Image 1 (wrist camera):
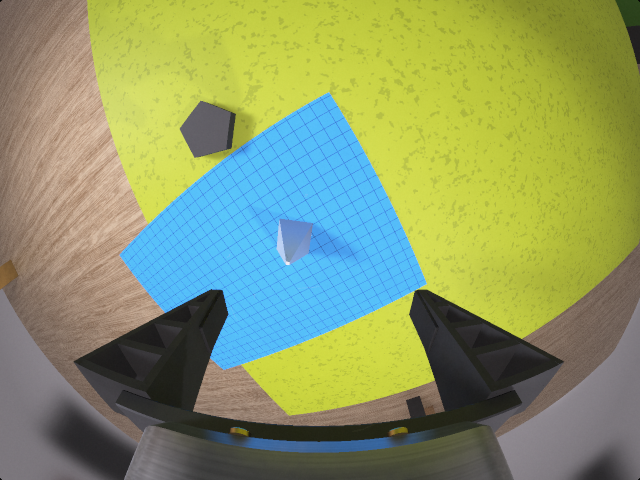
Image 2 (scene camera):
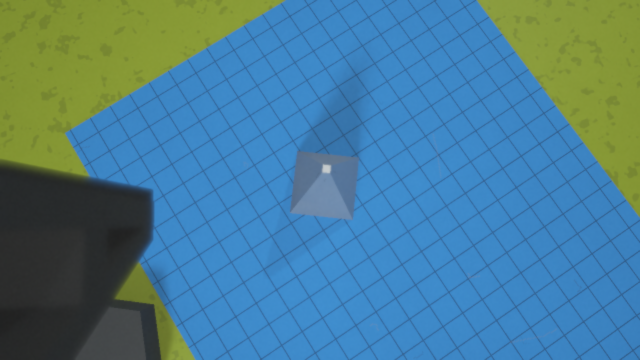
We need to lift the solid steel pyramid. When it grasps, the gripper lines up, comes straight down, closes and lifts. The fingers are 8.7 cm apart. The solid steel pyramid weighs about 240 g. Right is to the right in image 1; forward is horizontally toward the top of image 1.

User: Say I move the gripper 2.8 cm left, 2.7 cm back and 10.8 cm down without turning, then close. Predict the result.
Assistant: It's held firmly, and lifts cleanly.

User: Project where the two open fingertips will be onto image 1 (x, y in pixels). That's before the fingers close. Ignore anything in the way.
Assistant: (240, 254) and (336, 255)

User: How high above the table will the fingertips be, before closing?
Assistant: 5.5 cm

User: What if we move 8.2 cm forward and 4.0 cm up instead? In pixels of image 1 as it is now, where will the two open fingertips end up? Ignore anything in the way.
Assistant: (130, 104) and (506, 104)

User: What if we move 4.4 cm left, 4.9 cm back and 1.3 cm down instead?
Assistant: (187, 345) and (317, 355)

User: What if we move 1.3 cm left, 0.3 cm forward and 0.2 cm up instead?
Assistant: (197, 298) and (387, 301)

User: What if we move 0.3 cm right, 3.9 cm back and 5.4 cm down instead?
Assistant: (262, 301) and (382, 301)

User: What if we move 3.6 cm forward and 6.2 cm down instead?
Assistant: (250, 196) and (387, 196)

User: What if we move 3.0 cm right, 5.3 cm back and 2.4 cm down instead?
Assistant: (298, 346) and (425, 339)

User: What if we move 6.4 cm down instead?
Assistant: (255, 247) and (381, 247)

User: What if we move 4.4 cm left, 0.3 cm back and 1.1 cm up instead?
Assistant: (144, 312) and (318, 327)
